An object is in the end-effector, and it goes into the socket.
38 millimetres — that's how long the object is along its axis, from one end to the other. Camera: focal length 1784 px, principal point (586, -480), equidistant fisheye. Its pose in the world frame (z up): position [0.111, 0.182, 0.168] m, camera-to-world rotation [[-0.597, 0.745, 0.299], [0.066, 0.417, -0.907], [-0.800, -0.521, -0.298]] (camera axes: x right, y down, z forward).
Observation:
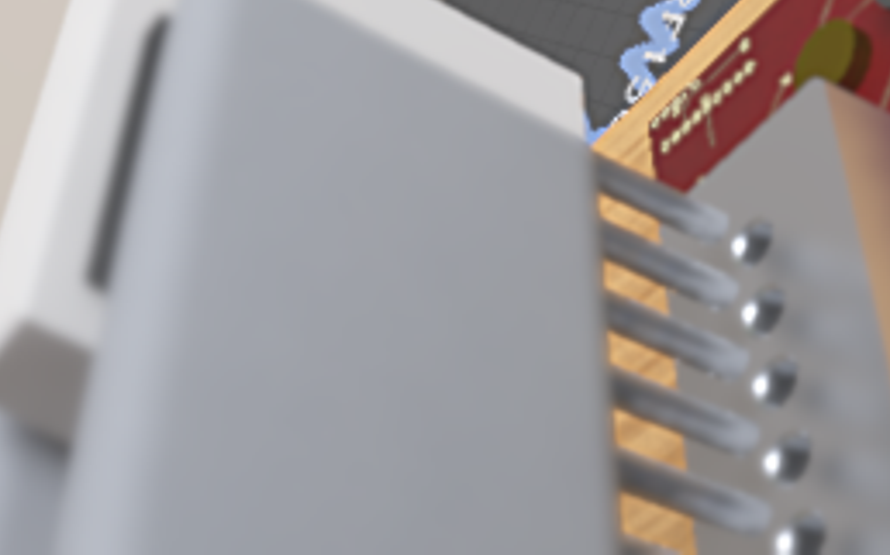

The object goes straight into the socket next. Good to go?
Yes. It's lined up and straight, so slide it straight in.
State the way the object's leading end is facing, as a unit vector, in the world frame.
[-0.01, 0.04, -1.00]
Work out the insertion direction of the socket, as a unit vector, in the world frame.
[0.00, 0.00, -1.00]
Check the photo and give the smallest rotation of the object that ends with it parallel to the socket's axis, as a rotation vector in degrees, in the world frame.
[-2, 0, 0]
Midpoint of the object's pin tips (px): (740, 401)
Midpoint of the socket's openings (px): (782, 420)
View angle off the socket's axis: 54 degrees
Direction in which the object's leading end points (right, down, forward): [0.80, 0.53, 0.26]
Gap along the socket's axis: 3 mm
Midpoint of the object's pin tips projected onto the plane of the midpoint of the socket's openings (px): (781, 416)
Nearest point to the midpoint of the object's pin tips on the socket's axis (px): (741, 404)
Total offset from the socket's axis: 0 mm
